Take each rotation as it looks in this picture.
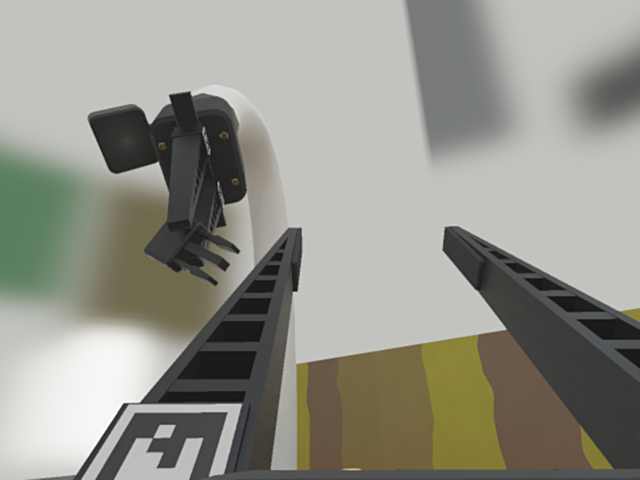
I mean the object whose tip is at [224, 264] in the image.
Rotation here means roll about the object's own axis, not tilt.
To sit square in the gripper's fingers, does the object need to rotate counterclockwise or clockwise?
Clockwise
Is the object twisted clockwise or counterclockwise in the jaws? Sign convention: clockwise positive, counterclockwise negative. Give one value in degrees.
-28.2
